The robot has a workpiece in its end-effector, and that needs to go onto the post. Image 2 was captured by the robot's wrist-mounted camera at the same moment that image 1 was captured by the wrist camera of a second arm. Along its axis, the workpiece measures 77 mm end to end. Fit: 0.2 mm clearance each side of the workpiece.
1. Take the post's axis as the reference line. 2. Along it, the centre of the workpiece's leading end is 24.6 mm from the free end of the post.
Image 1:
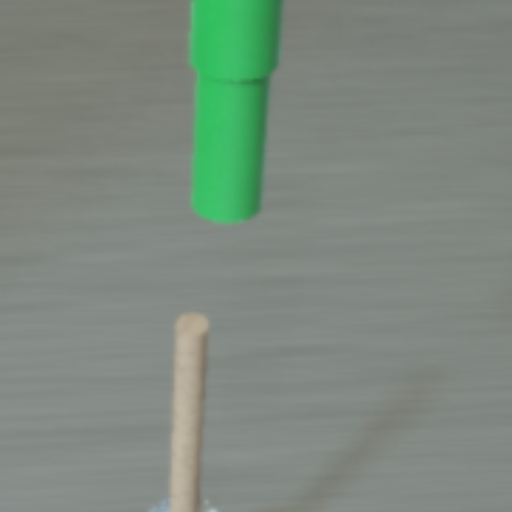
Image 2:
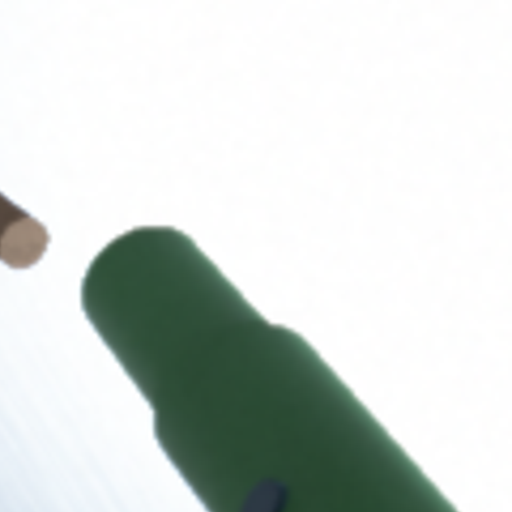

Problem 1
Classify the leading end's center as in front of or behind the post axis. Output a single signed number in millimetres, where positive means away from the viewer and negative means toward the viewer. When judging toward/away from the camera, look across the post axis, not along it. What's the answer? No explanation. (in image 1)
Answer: -1
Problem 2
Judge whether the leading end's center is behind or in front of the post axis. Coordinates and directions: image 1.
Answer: In front
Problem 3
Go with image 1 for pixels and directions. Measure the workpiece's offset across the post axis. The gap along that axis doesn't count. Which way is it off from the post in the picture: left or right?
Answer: Right
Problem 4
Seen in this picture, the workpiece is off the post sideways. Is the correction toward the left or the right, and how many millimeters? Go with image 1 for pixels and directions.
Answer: Toward the left, 4 mm
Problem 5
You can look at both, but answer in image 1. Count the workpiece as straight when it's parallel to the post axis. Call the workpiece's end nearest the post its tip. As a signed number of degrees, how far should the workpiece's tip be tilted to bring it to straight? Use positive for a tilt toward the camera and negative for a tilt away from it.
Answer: -7.7°
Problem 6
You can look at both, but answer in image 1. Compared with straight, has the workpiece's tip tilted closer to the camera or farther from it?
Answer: Closer to the camera.
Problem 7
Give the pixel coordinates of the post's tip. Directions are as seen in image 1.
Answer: (192, 324)
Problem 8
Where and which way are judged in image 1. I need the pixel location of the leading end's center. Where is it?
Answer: (226, 205)
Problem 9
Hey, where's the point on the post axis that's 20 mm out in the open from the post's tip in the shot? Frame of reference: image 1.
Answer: (196, 223)
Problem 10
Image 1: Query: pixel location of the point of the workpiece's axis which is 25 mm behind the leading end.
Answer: (235, 42)
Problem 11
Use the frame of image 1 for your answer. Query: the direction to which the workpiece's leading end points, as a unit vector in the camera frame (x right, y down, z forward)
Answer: [0.01, 0.76, 0.65]
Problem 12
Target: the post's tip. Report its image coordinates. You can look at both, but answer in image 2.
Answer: (24, 244)
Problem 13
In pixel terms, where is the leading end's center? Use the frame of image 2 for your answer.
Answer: (140, 281)
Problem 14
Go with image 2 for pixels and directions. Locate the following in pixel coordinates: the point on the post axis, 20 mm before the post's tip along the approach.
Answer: (115, 314)
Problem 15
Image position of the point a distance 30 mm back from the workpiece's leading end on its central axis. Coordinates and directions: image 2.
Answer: (274, 446)
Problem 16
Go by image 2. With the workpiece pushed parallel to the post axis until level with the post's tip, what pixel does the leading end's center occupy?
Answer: (25, 199)
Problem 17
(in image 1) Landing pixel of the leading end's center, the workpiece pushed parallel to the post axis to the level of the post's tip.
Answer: (219, 331)
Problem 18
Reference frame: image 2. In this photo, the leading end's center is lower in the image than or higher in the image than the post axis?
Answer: Higher
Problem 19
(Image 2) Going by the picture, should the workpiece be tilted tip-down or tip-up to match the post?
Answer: tip-down
